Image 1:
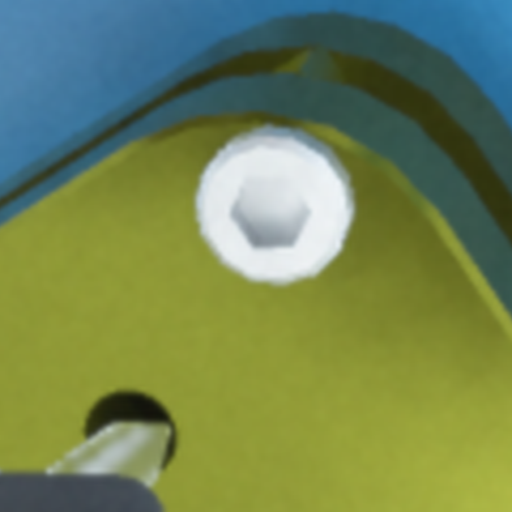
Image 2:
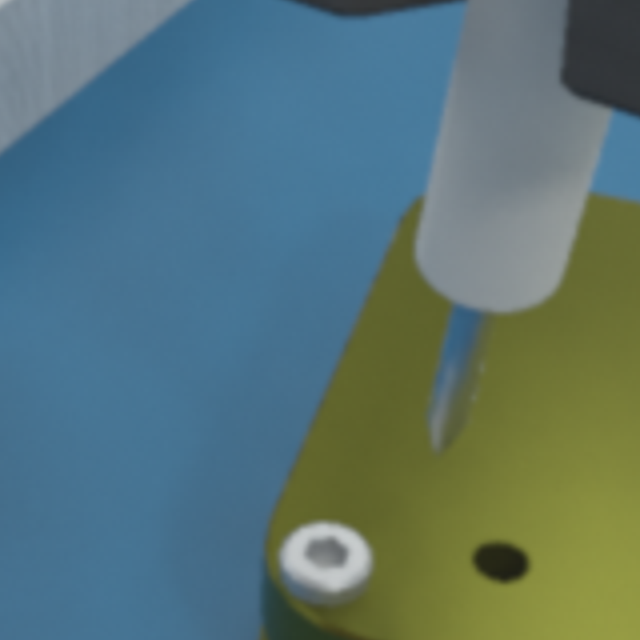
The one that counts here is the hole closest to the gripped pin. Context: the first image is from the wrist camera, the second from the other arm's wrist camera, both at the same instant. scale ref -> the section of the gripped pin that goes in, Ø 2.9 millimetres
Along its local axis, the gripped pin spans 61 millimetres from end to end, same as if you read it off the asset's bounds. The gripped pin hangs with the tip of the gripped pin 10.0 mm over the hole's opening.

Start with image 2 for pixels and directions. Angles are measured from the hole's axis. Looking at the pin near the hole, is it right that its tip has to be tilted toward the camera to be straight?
Yes
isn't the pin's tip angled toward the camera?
no
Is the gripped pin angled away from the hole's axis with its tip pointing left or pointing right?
left
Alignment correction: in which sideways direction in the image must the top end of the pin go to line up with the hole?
Left
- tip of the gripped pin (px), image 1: [165, 429]
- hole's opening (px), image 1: [130, 435]
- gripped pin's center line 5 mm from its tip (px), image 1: [119, 463]
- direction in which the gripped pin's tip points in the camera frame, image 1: [0.36, -0.12, 0.93]
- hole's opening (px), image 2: [501, 561]
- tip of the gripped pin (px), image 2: [437, 455]
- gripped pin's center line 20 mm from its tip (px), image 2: [489, 256]
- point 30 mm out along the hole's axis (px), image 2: [569, 229]
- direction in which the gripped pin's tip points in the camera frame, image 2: [-0.04, 0.61, 0.79]
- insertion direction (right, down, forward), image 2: [-0.01, 0.73, 0.68]
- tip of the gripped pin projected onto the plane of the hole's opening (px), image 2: [421, 554]
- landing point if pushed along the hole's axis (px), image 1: [215, 348]
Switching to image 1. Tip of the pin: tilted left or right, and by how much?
Right by 8°
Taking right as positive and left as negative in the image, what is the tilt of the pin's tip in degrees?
8°
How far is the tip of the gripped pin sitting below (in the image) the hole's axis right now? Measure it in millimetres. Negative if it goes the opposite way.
-4.3
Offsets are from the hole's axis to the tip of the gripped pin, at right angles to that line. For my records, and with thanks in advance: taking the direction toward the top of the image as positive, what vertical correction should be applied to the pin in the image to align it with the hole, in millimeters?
-4.3 mm
